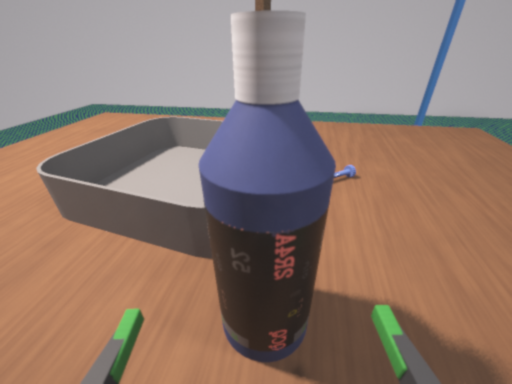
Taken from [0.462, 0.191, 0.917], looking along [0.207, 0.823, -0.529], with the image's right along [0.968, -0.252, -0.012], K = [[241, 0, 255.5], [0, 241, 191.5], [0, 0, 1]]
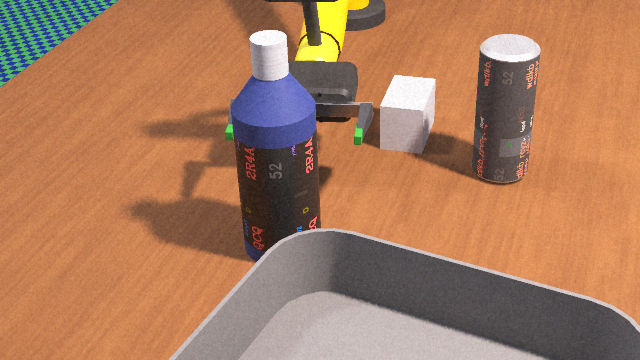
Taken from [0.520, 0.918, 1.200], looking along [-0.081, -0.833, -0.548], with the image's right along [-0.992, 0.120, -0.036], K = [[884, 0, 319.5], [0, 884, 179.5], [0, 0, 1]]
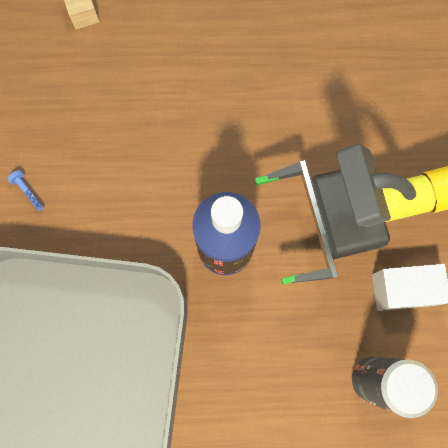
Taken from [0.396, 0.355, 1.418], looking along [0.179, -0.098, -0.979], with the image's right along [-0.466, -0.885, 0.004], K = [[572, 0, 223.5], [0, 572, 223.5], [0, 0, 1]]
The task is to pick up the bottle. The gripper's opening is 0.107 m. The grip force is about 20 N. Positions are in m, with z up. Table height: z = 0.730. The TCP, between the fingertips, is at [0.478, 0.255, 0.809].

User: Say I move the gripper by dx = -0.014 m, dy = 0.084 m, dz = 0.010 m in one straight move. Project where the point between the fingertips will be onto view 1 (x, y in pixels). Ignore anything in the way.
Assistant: [208, 201]

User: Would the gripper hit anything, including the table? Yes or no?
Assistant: Yes

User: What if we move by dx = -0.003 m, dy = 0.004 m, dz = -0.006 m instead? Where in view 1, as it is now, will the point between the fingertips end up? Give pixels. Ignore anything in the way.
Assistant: [250, 313]

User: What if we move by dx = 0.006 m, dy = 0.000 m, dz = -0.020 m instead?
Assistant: [270, 332]
